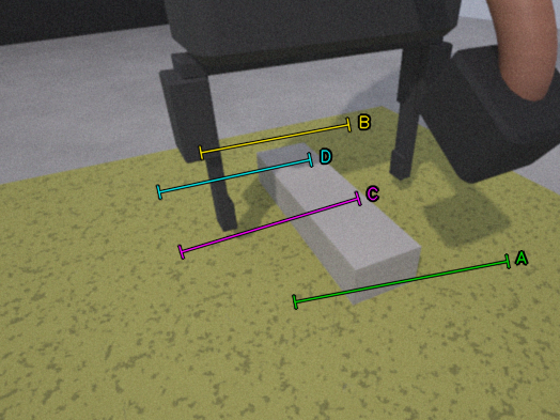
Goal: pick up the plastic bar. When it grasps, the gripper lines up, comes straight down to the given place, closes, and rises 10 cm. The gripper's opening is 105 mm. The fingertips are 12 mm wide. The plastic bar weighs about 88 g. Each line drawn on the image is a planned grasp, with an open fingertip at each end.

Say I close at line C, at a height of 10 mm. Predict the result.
It's held firmly, and lifts cleanly.
